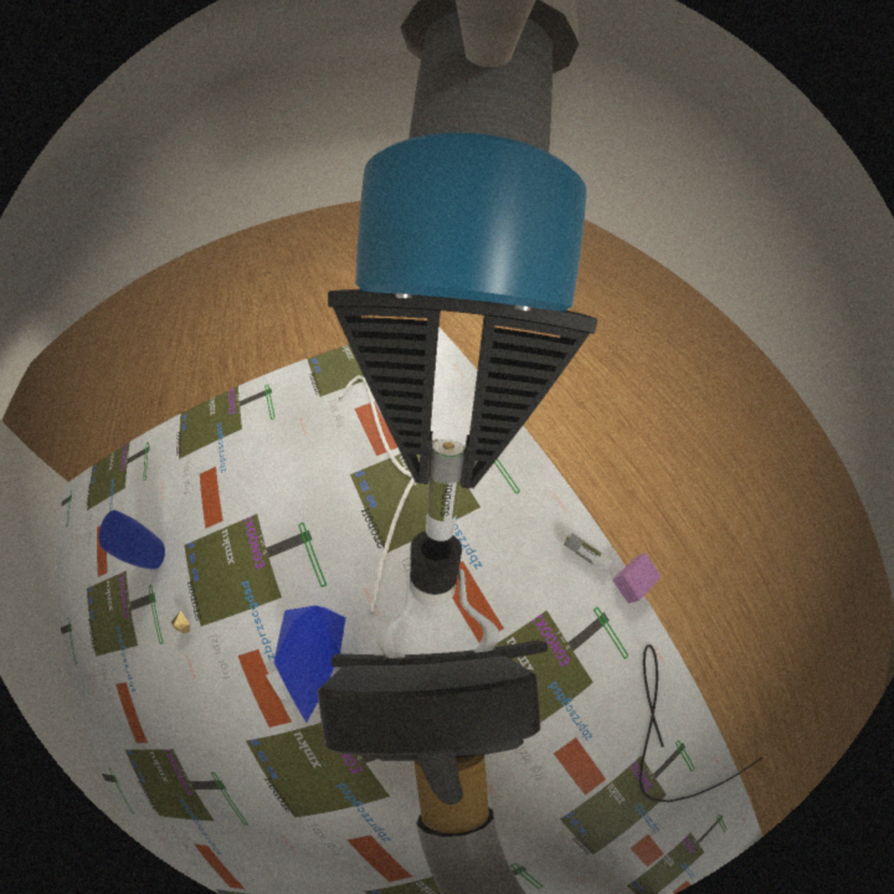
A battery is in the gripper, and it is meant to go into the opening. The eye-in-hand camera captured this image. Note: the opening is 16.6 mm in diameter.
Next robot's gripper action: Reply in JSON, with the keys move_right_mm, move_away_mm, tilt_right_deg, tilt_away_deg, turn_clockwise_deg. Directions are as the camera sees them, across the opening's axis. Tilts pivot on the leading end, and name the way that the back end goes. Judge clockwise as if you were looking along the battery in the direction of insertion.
{"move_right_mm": -0.9, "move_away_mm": -0.5, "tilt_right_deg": 0, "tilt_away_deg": 0, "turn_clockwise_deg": 0}
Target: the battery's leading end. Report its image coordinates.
(439,531)
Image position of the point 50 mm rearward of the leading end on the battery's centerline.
(448,447)
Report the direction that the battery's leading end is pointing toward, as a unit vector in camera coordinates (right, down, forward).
[-0.09, 0.86, 0.50]
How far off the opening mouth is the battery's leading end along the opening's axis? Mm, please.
12.2 mm
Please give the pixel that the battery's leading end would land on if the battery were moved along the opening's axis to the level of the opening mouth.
(438,546)
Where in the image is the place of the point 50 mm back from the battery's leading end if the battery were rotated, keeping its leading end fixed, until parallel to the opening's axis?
(448,446)
